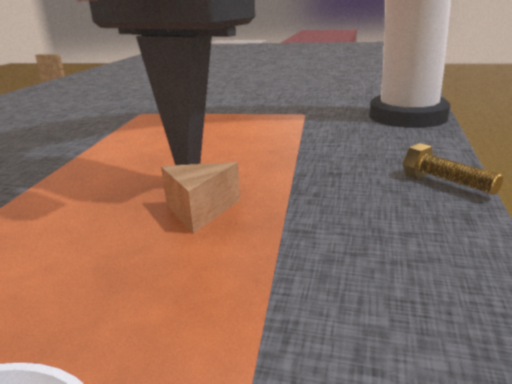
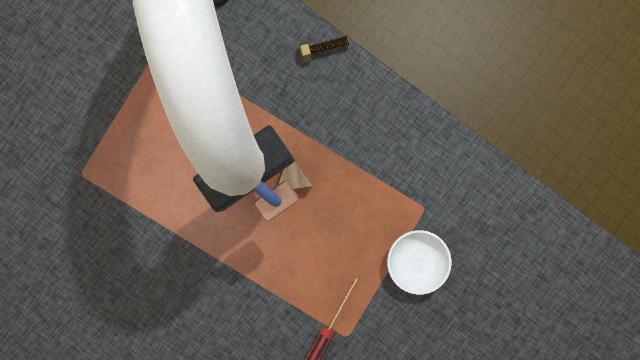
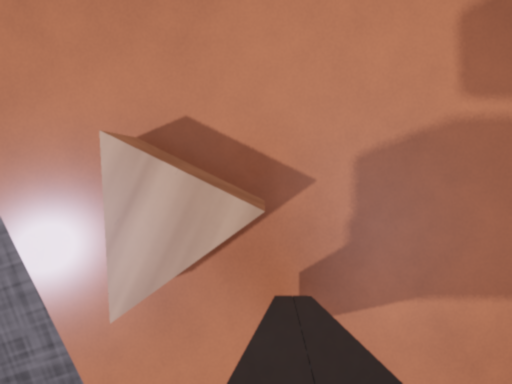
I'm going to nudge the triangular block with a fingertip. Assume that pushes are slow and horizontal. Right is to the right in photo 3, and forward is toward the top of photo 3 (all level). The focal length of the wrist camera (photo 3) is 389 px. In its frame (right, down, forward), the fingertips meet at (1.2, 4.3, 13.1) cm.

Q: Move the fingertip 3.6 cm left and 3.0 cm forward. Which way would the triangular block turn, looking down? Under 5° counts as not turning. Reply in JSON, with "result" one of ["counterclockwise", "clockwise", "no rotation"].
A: {"result": "no rotation"}

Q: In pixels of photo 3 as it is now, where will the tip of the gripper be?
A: (183, 228)

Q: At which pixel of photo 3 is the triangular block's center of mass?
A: (170, 215)
